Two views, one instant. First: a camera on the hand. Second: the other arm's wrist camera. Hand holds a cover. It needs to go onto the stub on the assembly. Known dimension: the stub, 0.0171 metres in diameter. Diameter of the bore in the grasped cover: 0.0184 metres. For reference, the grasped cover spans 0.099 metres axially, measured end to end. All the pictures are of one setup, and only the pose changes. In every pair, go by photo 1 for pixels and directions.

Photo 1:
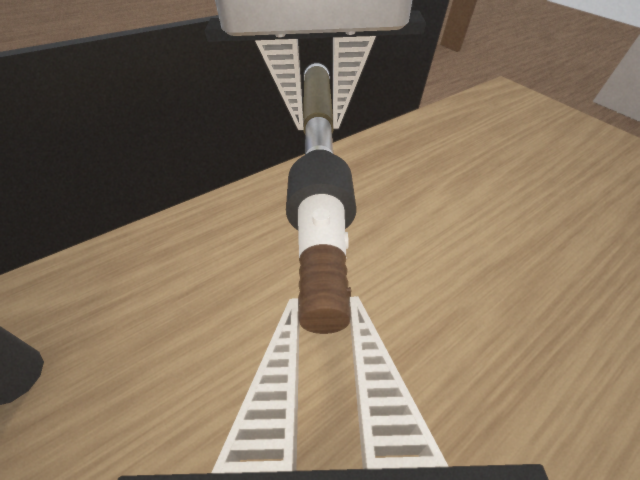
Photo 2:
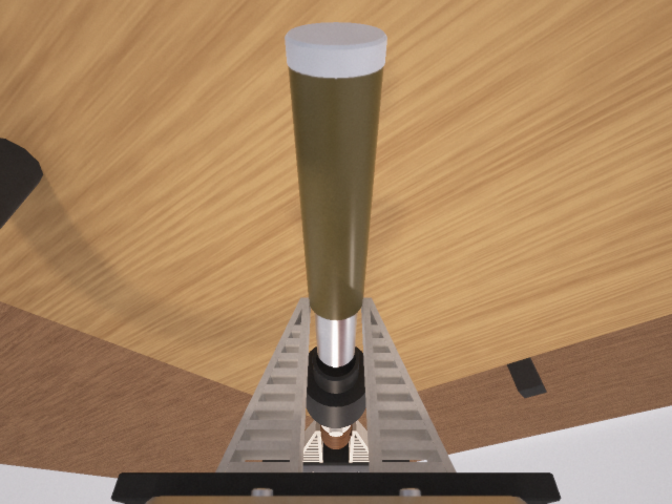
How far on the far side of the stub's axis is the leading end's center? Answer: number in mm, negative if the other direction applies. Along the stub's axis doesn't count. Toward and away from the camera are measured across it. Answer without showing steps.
0.0
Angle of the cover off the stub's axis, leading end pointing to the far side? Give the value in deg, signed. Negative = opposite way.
0
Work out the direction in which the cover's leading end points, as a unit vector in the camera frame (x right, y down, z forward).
[-0.02, -0.73, 0.68]

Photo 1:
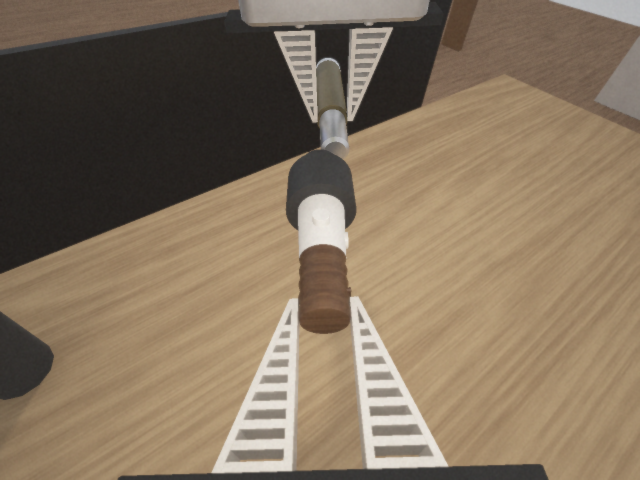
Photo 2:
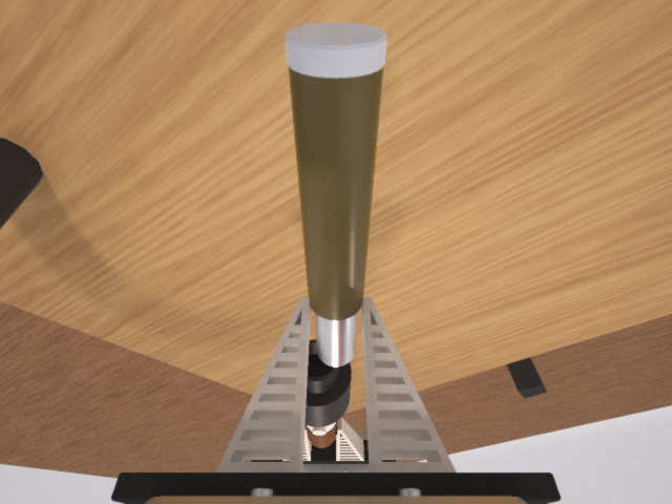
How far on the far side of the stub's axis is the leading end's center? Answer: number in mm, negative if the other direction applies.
1.9
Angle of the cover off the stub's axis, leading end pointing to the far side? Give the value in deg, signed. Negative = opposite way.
0
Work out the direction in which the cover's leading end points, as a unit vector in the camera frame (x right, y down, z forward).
[-0.02, -0.73, 0.68]

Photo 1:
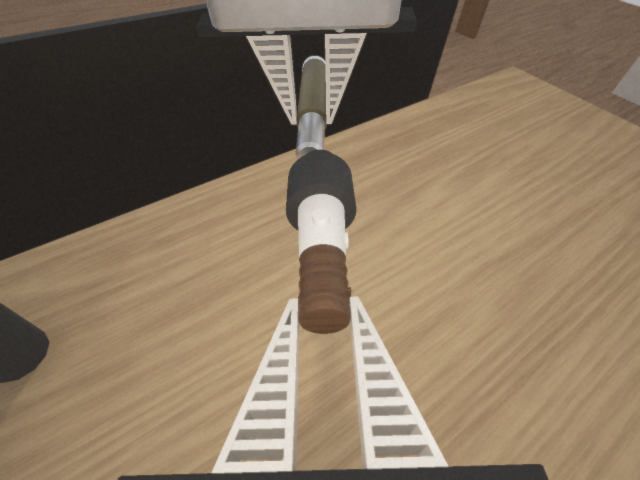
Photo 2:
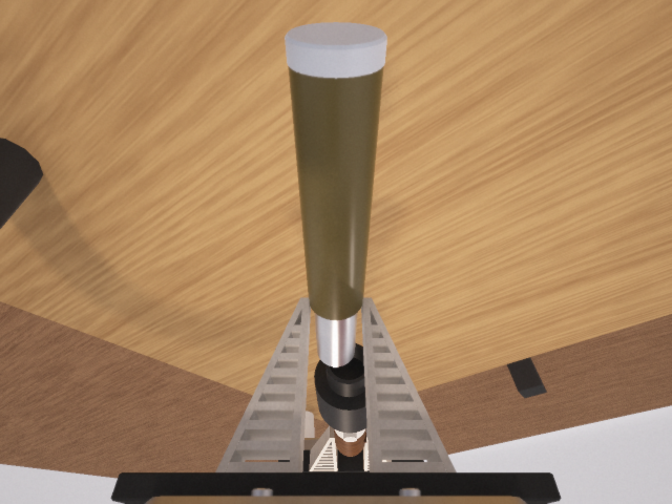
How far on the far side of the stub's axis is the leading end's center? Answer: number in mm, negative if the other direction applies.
-0.3
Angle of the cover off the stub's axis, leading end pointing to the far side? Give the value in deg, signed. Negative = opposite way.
2
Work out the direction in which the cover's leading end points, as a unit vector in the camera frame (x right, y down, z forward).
[-0.02, -0.73, 0.68]

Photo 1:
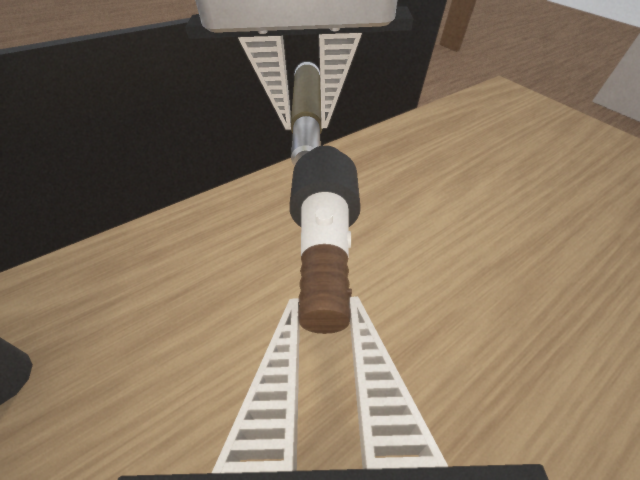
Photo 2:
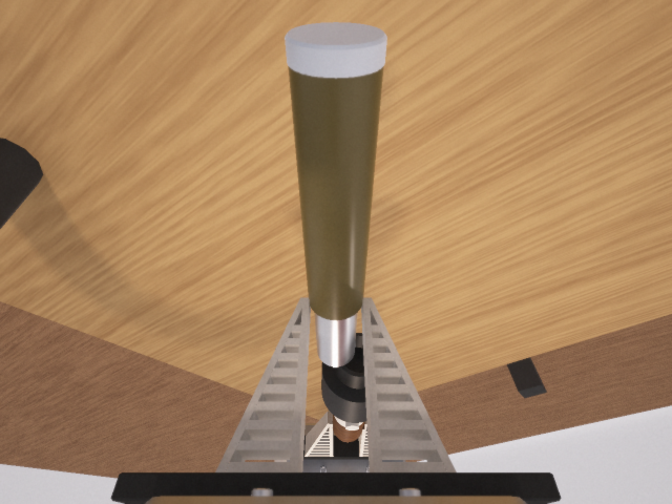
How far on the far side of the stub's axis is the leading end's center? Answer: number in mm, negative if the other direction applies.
-0.1
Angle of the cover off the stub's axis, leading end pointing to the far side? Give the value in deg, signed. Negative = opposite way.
-2
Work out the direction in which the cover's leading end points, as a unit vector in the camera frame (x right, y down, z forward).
[0.01, -0.75, 0.66]
